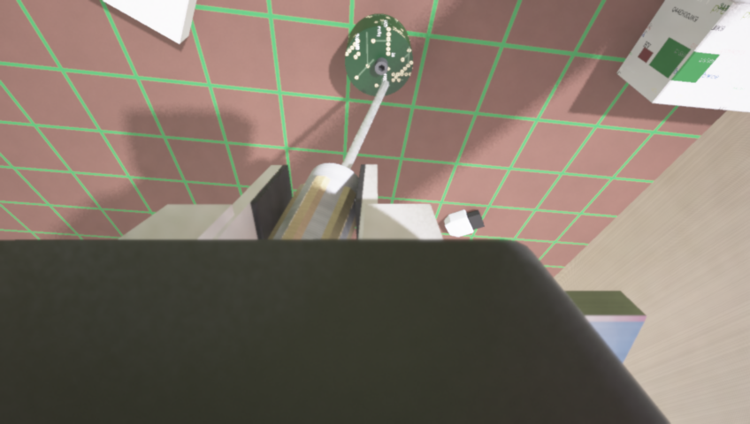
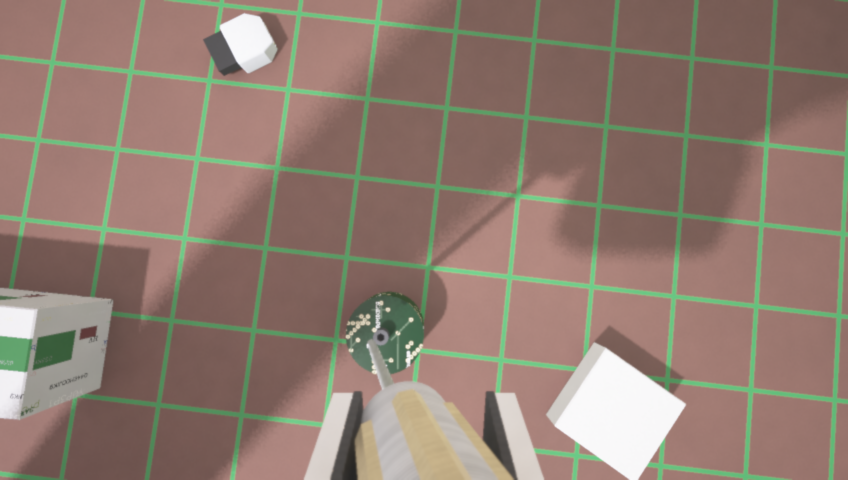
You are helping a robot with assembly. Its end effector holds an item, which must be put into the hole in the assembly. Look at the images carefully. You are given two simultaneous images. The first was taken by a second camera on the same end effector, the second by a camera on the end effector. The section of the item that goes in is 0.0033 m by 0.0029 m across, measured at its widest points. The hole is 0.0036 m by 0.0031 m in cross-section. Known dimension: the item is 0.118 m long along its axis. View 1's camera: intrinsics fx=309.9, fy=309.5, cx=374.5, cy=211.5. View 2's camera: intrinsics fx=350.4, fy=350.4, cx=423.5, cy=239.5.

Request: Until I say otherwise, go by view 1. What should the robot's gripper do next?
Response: Tilt the item's tail end 14 deg right, pivoting on its leading end. Move the item 1.9 mm left and 1.1 mm towards the camera. Then slide it straight in.

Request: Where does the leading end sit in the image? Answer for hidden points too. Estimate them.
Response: (385, 83)

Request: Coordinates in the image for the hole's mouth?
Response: (381, 68)

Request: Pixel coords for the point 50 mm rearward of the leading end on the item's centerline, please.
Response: (357, 143)

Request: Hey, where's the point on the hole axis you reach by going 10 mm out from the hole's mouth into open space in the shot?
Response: (381, 77)

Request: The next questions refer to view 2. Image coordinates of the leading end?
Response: (371, 342)

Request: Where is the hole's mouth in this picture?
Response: (380, 337)

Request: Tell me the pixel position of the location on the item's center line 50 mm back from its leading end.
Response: (388, 387)

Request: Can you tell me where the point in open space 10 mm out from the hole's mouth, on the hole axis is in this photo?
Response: (377, 342)

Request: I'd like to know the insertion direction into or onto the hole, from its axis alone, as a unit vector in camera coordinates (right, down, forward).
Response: [0.00, 0.06, 1.00]

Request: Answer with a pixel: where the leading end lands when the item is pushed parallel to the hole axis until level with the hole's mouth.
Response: (376, 335)

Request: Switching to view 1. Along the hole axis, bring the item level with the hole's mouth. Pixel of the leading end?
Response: (385, 70)

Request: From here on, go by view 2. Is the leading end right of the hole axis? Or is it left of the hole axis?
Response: left

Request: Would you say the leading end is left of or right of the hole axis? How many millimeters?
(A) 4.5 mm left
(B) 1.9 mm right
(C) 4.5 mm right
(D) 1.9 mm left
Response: D
